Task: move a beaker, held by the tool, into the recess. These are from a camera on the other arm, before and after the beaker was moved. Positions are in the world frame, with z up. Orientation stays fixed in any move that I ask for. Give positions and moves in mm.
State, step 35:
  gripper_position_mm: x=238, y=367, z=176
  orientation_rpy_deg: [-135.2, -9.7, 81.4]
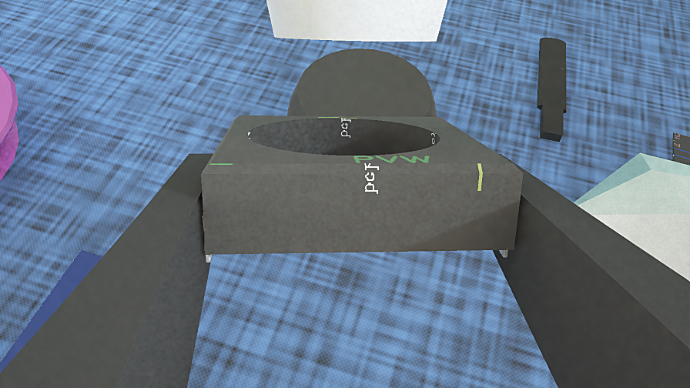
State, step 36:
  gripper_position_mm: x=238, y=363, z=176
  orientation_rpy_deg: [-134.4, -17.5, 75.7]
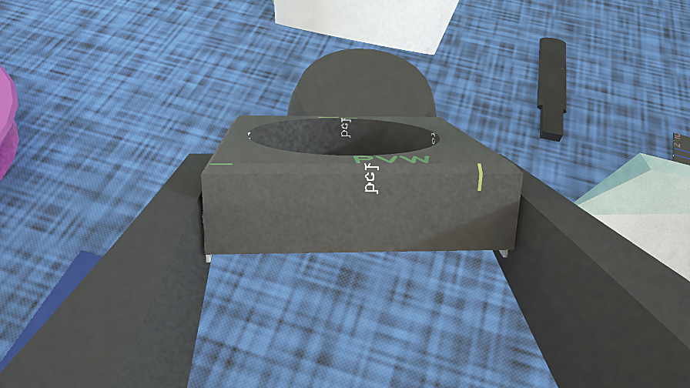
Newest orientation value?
[-134.4, -17.5, 75.7]

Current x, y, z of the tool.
x=238, y=363, z=176

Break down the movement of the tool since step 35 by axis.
x=0, y=-4, z=0
